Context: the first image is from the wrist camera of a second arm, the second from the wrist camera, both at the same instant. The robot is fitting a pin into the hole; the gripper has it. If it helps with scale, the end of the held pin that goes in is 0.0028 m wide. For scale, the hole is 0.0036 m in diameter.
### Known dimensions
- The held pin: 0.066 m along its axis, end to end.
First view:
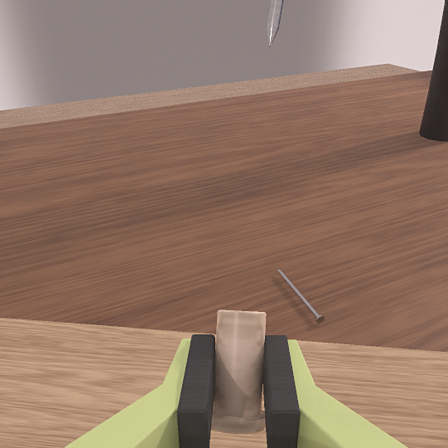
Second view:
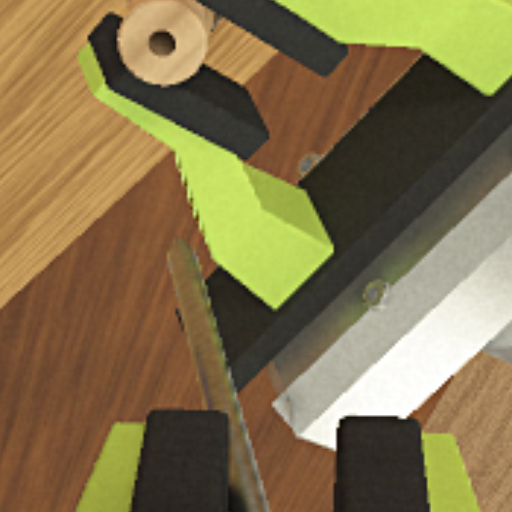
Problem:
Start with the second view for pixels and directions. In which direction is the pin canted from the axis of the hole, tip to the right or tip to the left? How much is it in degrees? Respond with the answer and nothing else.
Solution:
Left, 10°
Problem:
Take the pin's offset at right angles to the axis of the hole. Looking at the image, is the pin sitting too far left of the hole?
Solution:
No
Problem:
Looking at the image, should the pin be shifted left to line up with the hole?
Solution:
Yes
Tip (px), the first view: (269, 46)
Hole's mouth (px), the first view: (241, 310)
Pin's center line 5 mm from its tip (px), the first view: (273, 23)
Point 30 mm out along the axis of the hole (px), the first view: (248, 186)
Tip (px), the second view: (176, 239)
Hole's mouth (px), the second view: (161, 43)
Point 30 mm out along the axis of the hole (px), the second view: (138, 118)
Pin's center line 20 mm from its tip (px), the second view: (201, 331)
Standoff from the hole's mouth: 60.7 mm
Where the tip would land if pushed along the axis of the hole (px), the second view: (213, 55)
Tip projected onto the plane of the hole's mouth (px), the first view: (256, 311)
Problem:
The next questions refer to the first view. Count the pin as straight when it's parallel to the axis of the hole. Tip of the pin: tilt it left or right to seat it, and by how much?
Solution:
Right by 7°
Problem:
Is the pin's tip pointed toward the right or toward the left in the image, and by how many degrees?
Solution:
Toward the left, 7°
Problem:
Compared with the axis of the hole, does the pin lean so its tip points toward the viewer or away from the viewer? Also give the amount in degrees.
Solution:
Away, 8°
